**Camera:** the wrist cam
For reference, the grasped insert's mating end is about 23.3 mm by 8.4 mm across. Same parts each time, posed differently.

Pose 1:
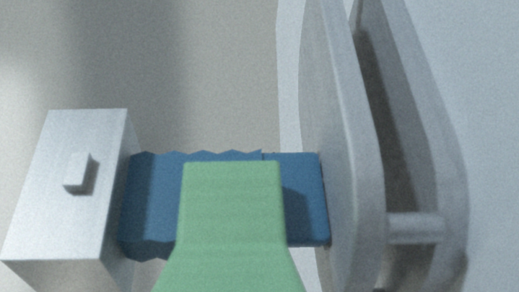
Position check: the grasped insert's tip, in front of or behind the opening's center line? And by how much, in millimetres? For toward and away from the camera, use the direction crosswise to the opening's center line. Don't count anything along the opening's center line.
0 mm

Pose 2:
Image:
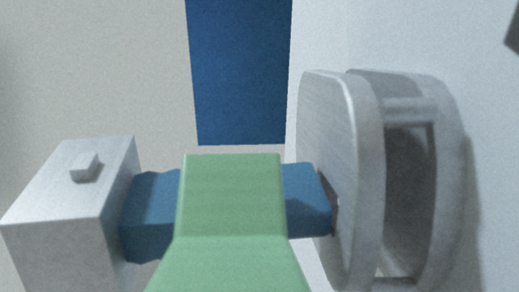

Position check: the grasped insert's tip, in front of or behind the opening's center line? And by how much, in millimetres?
Behind, 2 mm

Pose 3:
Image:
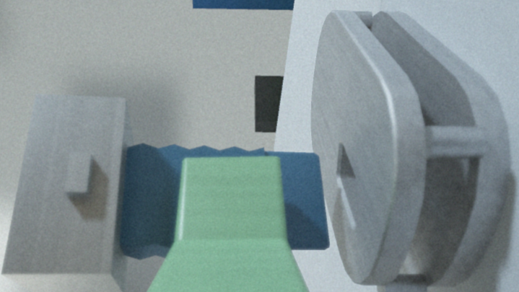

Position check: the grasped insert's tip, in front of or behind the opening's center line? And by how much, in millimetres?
Behind, 5 mm

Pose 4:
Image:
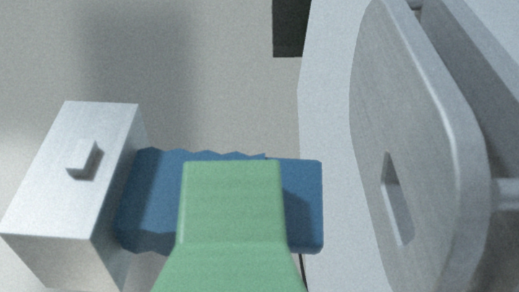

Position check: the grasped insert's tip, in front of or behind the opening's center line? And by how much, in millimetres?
Behind, 3 mm

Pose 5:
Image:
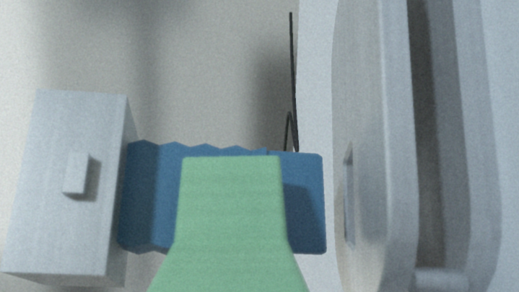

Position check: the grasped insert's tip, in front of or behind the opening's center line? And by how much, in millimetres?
0 mm

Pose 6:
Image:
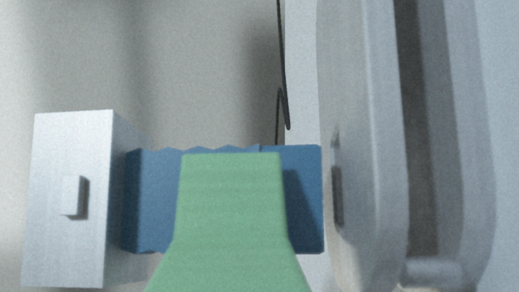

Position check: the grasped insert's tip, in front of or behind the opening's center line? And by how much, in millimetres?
0 mm

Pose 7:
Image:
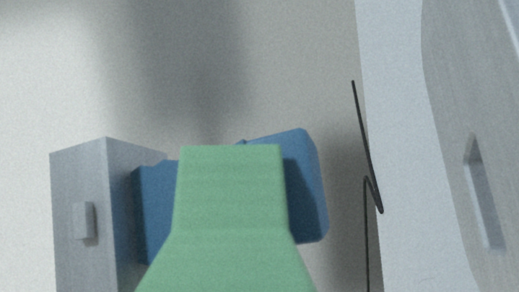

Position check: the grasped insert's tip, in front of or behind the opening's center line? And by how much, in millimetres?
0 mm

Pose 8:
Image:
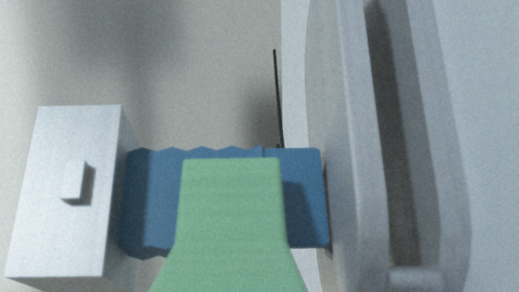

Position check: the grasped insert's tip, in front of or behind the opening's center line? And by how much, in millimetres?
In front, 1 mm
